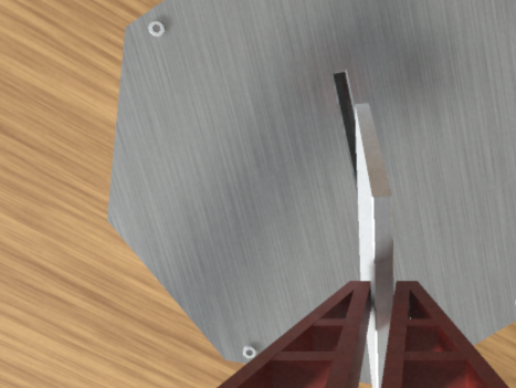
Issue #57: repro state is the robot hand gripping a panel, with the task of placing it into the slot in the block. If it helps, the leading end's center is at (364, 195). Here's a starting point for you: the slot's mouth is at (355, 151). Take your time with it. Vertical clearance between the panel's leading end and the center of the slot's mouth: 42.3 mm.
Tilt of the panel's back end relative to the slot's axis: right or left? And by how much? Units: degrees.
right, 4°
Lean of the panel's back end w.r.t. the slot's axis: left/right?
right
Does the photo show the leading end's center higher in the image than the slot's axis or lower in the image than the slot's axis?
lower
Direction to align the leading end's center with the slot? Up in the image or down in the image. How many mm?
up, 2 mm
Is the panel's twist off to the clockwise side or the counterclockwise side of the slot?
clockwise
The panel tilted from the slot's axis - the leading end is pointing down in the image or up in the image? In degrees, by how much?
up, 2°
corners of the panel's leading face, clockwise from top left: (354, 103), (368, 103), (373, 279), (360, 280)
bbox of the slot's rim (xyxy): [332, 71, 376, 225]
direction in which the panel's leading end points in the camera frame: [-0.14, -0.36, 0.92]
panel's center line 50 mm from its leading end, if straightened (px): (358, 268)
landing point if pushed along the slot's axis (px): (367, 156)
